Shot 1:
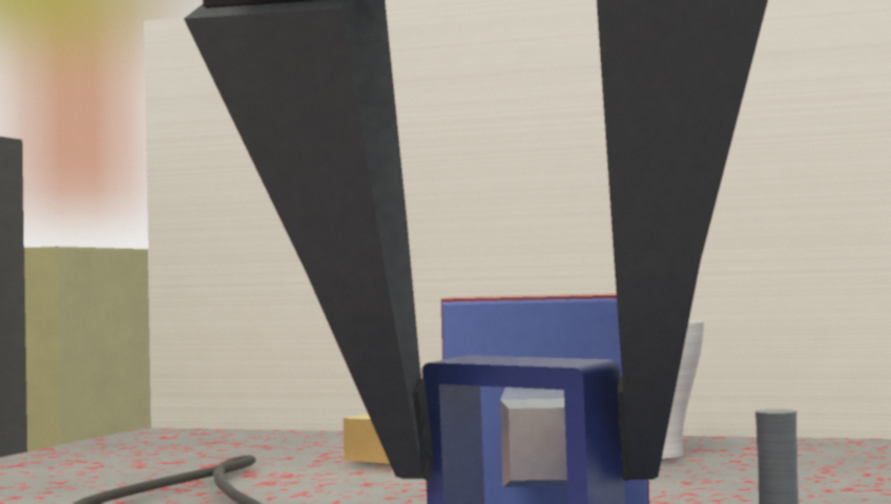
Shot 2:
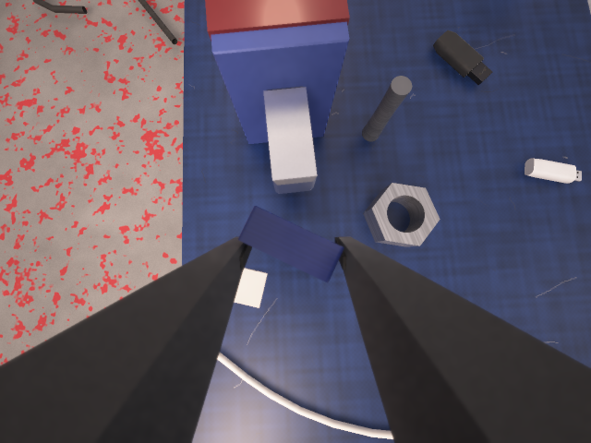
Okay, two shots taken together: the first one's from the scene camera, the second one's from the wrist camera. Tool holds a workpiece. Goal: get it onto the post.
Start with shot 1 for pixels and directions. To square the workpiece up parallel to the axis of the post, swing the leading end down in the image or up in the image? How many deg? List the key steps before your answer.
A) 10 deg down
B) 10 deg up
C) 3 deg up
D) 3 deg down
Leading end at (541, 449)
10 mm back along its center line: (517, 456)
If it were straight, that would be at (541, 455)
The difference has a component of 2.5 px down in the image
At about 4.49 px/mm, that's 2.5 / 4.49 = 0.6 mm
Its back end leans asin(0.6 / 10) = 3° that way, so its leading end points up in the image
=> D
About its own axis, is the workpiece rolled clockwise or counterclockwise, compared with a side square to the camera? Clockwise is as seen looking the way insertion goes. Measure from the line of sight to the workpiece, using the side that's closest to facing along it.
clockwise
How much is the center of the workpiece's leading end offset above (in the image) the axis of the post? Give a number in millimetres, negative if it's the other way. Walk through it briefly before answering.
Leading end at (541, 449), post at (545, 443)
Gap along the axis ≈ 21.8 mm
Pushed straight on, it lands at (542, 438)
Its miss has a component of 5.2 px up in the image
Scale that way ≈ 4.07 px/mm
Offset = 5.2 / 4.07 = 1.3 mm
=> 1.3
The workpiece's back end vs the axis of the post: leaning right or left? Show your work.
Leading end at (541, 449)
10 mm back along its center line: (517, 456)
If it were straight, that would be at (541, 455)
The difference has a component of 23.5 px left
At about 4.49 px/mm, that's 23.5 / 4.49 = 5.2 mm
Its back end leans asin(5.2 / 10) = 31° that way, so its leading end points right
=> left
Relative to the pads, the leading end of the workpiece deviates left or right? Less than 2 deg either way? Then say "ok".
right
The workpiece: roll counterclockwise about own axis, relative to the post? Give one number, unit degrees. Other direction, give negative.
0
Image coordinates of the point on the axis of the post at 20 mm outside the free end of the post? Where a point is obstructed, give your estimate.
(544, 454)
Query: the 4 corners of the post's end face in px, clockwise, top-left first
(508, 408), (580, 407), (582, 479), (510, 480)
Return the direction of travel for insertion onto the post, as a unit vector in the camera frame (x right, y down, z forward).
[0.08, 0.02, 1.00]
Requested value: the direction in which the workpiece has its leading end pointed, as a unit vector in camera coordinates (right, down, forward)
[0.59, -0.04, 0.81]
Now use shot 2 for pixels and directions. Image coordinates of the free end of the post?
(295, 188)
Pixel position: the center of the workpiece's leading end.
(298, 229)
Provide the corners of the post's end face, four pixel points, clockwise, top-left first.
(277, 185), (313, 181), (310, 190), (279, 193)
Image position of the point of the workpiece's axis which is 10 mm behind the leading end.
(289, 246)
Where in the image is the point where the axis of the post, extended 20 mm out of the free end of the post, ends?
(299, 225)
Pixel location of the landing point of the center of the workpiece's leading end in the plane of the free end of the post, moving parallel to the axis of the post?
(293, 187)
